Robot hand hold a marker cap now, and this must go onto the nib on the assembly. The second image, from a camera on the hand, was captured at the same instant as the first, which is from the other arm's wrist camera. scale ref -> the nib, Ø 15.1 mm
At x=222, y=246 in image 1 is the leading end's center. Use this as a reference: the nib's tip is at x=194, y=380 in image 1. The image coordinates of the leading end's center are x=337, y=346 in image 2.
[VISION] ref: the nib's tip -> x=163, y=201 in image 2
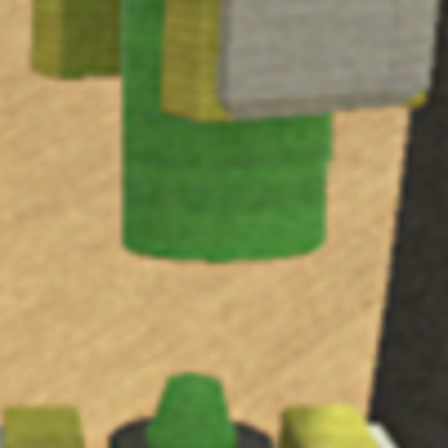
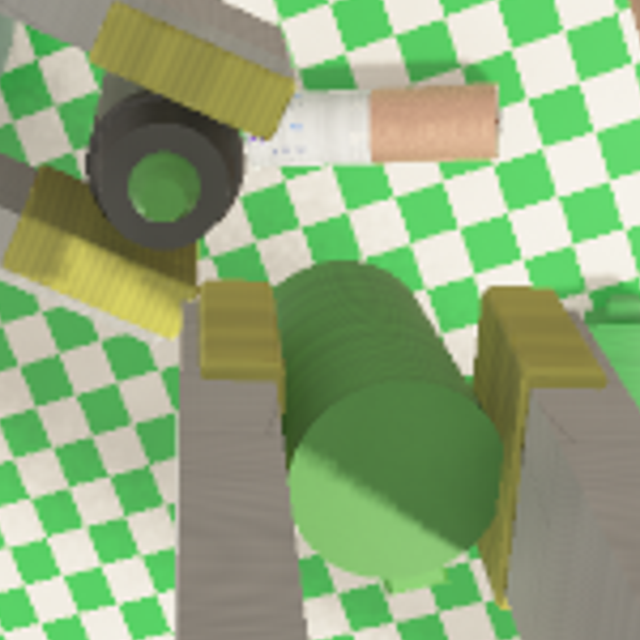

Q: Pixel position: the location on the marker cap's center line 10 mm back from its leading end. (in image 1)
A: x=224, y=134
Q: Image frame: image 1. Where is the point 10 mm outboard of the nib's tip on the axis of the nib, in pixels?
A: x=200, y=259
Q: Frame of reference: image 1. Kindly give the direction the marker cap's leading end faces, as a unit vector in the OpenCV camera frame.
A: [0.03, 0.95, 0.32]
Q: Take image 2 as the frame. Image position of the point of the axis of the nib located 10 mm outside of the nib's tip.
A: x=162, y=230
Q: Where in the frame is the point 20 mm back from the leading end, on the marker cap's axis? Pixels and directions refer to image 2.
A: x=372, y=426
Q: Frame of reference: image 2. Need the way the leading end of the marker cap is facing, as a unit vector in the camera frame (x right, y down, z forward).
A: [-0.05, -0.41, 0.91]
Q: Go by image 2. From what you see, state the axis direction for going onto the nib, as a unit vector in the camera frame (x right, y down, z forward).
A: [0.03, -0.41, 0.91]
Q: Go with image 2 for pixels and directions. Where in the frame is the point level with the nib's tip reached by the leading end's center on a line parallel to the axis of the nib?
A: x=332, y=325
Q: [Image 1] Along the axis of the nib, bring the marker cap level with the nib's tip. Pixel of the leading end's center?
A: x=219, y=310
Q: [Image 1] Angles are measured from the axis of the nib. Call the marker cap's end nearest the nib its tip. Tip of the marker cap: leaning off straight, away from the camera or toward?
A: Toward
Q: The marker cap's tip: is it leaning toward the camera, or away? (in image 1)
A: toward
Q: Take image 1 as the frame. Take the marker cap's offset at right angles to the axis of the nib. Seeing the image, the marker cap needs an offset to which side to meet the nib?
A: The left
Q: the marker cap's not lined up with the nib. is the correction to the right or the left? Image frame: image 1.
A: to the left
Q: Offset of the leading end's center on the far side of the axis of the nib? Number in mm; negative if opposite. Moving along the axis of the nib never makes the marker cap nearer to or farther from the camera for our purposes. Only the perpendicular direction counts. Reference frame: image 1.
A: 22
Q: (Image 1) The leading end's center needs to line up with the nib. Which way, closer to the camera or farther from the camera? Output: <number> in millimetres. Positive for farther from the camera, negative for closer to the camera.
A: -22
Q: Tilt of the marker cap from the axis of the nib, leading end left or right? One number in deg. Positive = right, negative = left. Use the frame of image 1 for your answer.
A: 2
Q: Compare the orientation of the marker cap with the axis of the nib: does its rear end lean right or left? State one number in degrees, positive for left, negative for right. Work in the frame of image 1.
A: 2
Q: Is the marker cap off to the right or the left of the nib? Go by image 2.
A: It's off to the right.
